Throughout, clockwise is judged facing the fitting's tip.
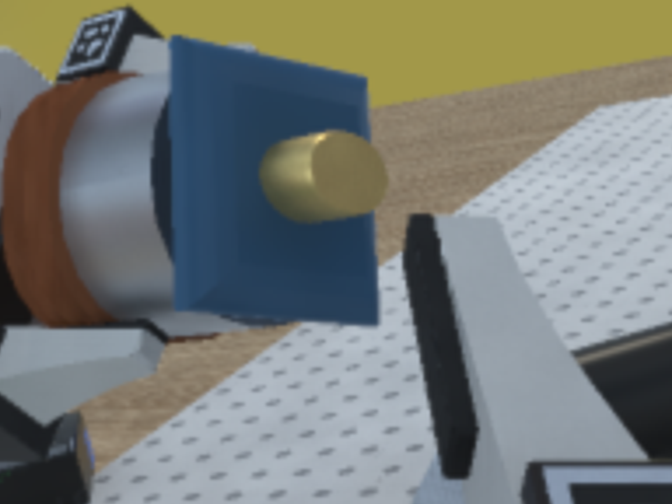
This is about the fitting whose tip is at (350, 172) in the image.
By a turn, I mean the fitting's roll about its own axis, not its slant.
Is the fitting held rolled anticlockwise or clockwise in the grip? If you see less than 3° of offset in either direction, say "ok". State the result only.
anticlockwise
